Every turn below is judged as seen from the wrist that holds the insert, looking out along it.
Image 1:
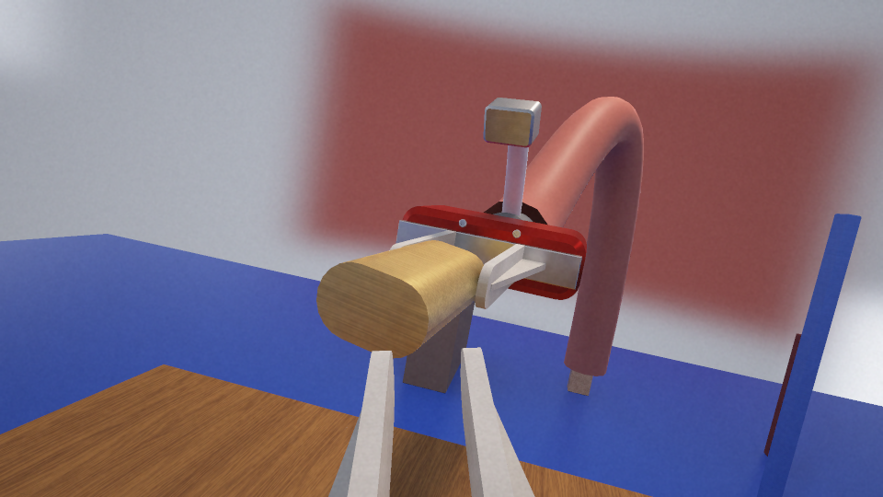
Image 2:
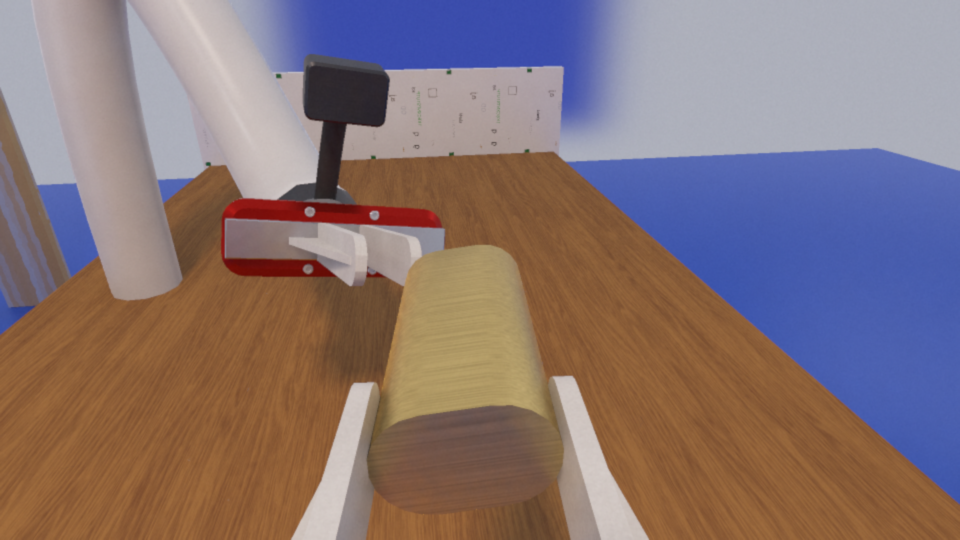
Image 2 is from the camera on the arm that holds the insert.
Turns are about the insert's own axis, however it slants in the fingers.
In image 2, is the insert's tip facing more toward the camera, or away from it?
away

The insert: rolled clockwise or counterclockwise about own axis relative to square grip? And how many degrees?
8° counterclockwise
